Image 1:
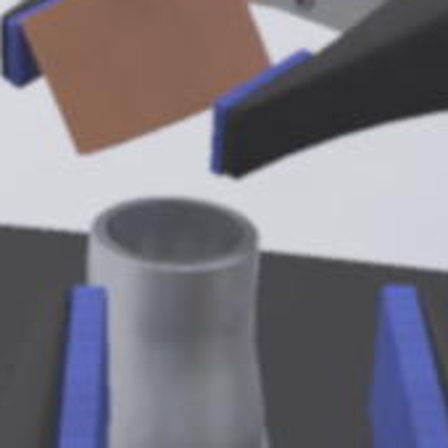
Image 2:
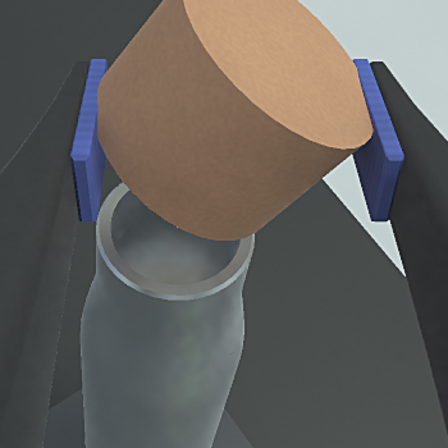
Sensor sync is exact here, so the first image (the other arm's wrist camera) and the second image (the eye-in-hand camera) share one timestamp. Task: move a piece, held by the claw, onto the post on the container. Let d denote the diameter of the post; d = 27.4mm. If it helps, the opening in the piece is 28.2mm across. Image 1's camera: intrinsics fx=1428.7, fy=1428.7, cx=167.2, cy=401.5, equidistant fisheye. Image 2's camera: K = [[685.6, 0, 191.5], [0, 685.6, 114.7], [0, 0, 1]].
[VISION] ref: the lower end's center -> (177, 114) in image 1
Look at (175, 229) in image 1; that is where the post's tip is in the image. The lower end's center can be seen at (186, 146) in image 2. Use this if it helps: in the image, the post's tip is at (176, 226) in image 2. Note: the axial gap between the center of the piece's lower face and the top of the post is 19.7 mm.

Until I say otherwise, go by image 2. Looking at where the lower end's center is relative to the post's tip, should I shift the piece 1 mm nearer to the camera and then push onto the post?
No. Swing the piece's upper end 29° to the left and 6° nearer to the camera, pivoting on its lower end. Then make that move, and guide it straight on.
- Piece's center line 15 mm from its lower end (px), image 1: (139, 24)
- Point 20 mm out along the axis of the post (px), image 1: (181, 111)
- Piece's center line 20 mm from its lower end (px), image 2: (270, 61)
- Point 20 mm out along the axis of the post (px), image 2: (186, 149)
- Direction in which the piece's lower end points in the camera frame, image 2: [-0.57, 0.60, 0.55]
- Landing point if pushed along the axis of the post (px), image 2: (176, 221)
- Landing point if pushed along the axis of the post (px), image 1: (171, 230)
